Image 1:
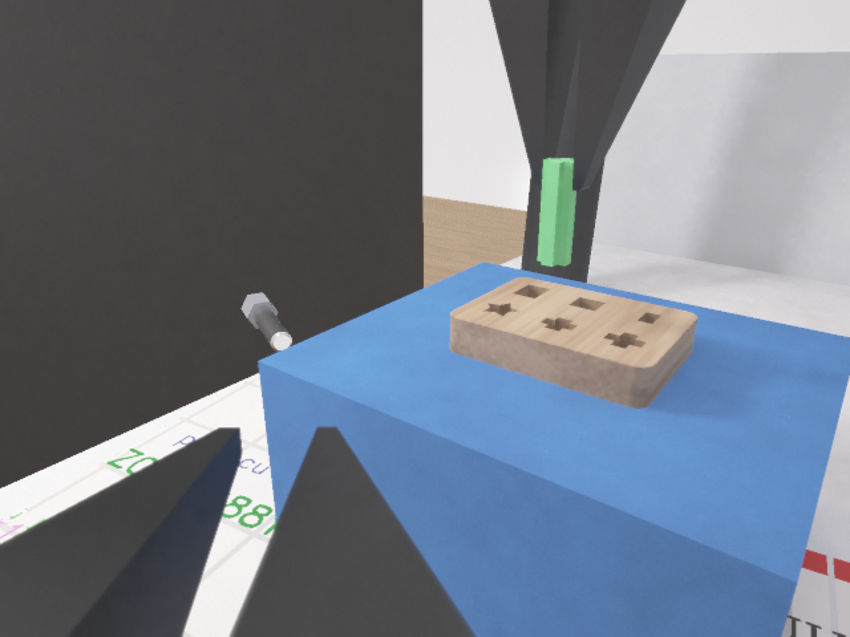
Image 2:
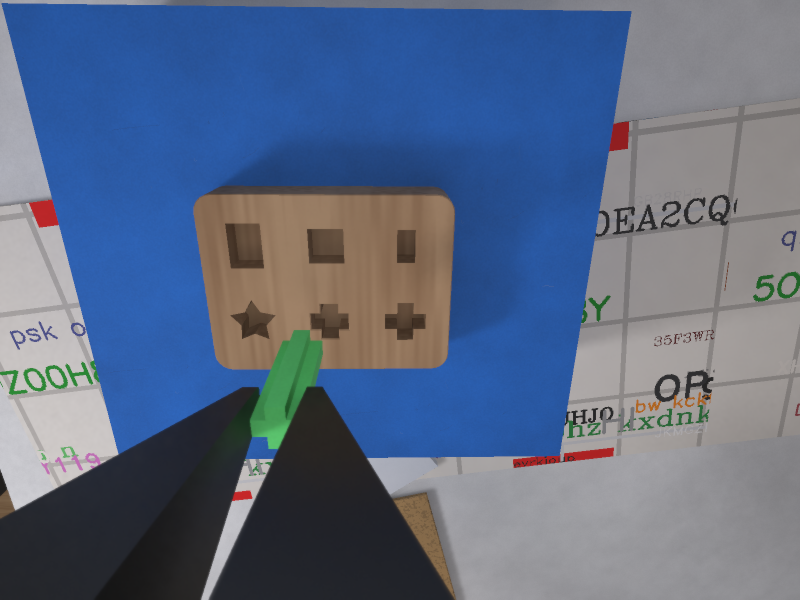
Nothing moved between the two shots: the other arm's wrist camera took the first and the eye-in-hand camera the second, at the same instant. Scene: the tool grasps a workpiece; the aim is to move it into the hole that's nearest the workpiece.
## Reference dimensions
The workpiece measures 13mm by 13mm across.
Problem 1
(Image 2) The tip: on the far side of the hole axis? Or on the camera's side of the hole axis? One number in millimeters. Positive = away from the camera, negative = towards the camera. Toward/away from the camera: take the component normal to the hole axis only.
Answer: -1
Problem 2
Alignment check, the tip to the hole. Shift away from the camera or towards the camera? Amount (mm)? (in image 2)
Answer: 1 mm away
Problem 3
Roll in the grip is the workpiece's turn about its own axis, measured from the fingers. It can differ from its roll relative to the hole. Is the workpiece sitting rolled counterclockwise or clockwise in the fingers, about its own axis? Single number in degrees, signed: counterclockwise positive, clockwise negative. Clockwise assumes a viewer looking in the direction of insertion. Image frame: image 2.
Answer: 0.0
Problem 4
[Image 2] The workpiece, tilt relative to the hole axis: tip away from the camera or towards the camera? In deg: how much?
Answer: 1.2° towards
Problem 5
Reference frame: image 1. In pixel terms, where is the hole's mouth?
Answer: (558, 323)
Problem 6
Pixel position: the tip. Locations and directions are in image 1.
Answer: (553, 261)
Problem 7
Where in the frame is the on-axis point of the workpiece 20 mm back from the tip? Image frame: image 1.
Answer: (557, 215)
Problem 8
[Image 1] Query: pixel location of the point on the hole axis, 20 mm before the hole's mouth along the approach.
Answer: (562, 279)
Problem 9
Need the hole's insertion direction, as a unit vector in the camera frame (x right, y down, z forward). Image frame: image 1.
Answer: [0.00, 0.93, 0.38]
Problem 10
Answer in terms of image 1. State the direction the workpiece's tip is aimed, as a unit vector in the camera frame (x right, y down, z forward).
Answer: [0.01, 0.92, 0.39]
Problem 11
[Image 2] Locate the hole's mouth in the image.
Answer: (329, 321)
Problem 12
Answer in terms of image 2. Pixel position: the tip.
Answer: (303, 347)
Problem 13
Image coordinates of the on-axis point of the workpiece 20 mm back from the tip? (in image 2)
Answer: (292, 380)
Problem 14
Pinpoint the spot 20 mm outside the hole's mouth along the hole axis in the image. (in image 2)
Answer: (323, 345)
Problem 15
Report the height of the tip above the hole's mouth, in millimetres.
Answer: 26
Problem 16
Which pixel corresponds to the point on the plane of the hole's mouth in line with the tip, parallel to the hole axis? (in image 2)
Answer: (313, 315)
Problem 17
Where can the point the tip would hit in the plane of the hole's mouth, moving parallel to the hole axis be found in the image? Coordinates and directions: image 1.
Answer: (549, 318)
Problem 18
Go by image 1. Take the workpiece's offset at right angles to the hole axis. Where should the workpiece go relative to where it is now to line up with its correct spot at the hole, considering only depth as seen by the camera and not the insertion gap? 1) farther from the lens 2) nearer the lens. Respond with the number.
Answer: 2
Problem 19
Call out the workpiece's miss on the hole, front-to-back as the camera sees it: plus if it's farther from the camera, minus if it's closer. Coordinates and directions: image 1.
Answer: +5 mm
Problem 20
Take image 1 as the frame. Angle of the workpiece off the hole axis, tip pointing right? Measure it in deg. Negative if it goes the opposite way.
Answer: +0.6
